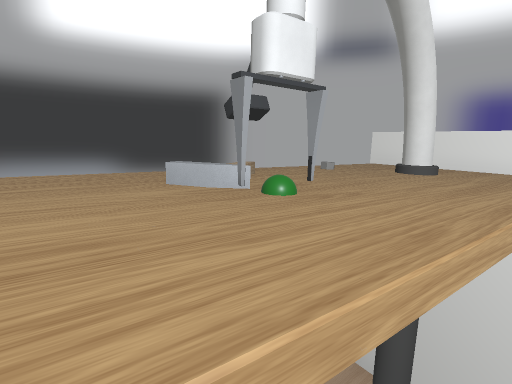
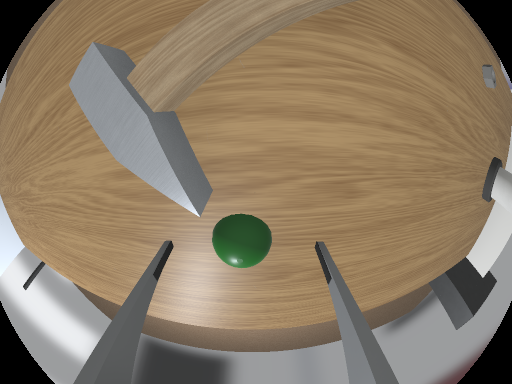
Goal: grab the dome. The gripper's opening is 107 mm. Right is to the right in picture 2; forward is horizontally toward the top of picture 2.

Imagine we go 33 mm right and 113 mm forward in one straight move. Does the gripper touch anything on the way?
Yes.
